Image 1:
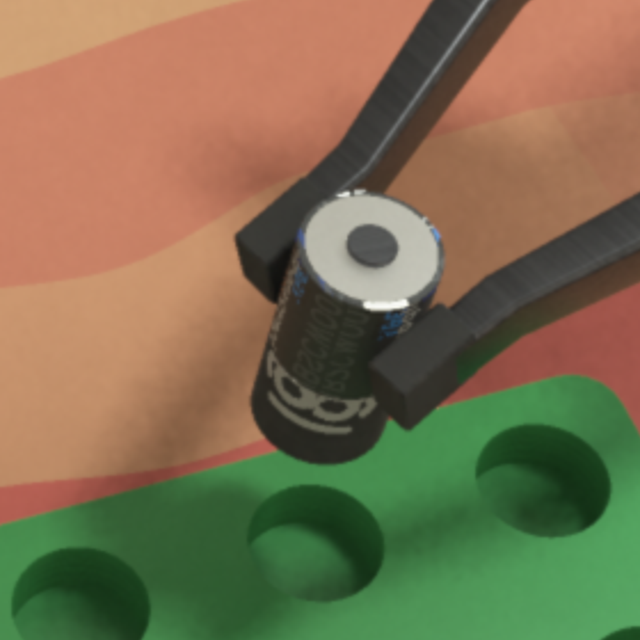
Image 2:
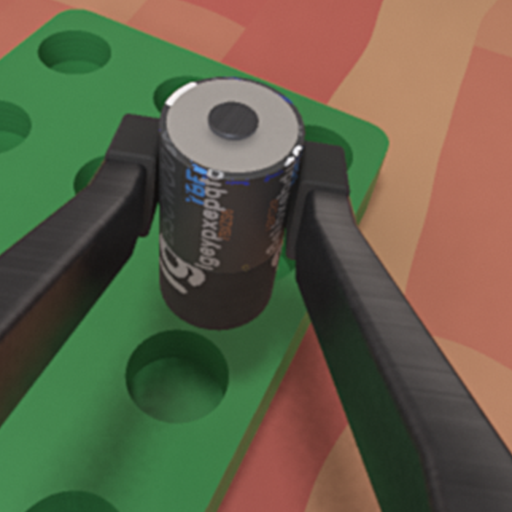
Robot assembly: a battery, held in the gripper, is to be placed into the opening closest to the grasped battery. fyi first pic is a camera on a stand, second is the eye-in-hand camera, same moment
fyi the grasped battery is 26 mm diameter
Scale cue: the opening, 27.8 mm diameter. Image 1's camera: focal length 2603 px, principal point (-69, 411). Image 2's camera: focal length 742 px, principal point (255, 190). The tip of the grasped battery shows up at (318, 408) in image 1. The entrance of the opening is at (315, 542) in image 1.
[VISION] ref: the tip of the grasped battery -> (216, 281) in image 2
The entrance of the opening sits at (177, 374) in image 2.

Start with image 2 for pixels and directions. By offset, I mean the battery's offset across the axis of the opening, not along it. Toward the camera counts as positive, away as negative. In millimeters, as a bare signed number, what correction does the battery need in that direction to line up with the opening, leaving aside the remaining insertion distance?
1.1
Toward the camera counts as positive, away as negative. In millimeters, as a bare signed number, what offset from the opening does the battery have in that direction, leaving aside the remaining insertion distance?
-1.1
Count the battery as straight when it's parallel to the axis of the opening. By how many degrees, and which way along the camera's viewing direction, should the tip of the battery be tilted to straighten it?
2° toward the camera
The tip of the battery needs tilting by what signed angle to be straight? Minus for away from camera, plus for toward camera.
+2°
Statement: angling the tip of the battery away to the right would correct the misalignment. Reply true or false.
false
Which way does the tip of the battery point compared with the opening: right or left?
Right
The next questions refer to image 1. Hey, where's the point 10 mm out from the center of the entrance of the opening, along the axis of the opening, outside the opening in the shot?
(322, 516)
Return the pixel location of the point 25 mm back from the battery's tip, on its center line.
(343, 332)
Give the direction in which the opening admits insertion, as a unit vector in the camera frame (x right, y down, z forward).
[-0.01, 0.56, 0.83]
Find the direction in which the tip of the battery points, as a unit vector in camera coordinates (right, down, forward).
[-0.06, 0.56, 0.83]
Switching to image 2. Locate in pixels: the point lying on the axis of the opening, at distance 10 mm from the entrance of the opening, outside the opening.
(179, 354)
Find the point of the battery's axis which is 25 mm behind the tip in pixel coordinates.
(223, 212)
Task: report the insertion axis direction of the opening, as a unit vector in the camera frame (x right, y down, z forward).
[-0.13, 0.68, 0.72]
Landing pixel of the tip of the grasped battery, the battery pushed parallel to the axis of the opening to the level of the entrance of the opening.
(201, 373)
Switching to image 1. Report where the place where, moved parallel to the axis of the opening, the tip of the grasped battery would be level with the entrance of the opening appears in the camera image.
(290, 524)
